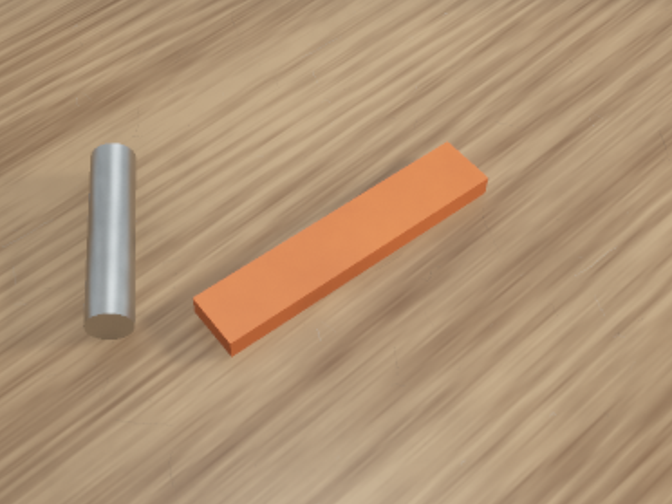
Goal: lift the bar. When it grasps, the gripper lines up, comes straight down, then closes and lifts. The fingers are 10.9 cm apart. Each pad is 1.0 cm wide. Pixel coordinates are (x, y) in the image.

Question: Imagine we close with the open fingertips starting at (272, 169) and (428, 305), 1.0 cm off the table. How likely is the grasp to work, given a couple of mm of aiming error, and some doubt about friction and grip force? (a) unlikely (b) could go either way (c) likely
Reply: b
